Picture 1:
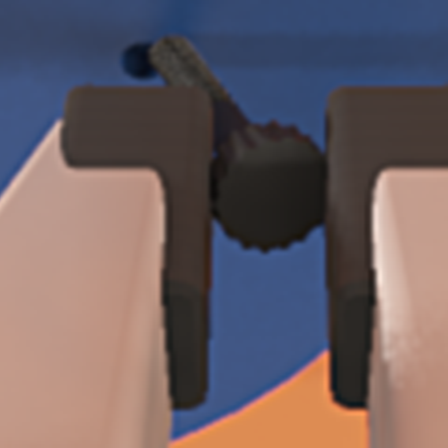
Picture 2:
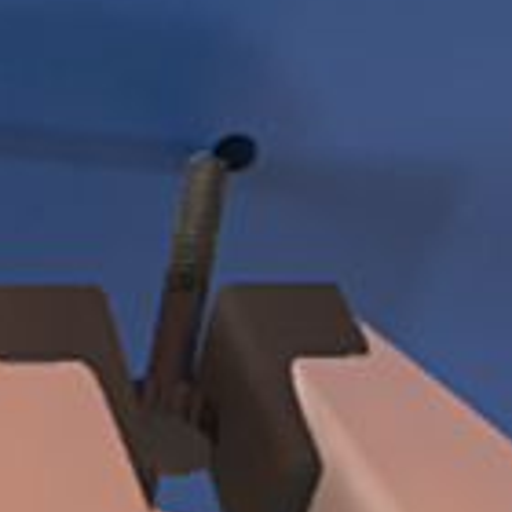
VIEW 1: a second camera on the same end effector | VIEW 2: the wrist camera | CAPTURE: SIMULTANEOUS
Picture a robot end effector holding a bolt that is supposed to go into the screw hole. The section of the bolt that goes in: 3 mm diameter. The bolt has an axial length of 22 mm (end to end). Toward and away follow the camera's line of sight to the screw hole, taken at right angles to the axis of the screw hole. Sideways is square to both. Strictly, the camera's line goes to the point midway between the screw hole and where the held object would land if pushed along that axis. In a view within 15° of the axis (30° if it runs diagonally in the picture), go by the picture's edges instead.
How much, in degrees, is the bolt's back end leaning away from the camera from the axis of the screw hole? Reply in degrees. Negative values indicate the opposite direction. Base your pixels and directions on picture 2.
6

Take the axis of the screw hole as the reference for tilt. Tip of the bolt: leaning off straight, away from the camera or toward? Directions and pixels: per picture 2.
Toward

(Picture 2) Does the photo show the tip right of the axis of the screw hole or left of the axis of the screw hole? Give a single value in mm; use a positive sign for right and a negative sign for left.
-2

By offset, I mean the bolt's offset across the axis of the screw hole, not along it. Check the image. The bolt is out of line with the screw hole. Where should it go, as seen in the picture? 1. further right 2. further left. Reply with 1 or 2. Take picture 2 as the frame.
1

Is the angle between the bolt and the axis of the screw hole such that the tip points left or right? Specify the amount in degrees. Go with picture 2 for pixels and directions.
19 deg right

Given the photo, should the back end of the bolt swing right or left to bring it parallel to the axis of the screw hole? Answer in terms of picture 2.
Right
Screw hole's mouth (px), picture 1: (143, 61)
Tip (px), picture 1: (170, 53)
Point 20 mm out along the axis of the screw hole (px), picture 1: (146, 261)
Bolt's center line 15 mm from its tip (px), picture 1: (237, 144)
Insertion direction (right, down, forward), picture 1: [-0.08, -0.54, 0.84]
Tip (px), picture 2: (207, 168)
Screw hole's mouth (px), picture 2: (235, 153)
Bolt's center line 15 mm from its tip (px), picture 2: (174, 348)
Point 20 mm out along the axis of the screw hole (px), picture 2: (295, 361)
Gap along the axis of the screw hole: 1 mm
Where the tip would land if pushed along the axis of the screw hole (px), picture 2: (205, 163)
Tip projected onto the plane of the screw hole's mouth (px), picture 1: (170, 48)

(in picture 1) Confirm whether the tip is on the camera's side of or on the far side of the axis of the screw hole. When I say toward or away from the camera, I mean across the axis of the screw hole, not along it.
Camera's side

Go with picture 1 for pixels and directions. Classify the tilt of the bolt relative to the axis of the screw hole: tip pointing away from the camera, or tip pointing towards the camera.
Away
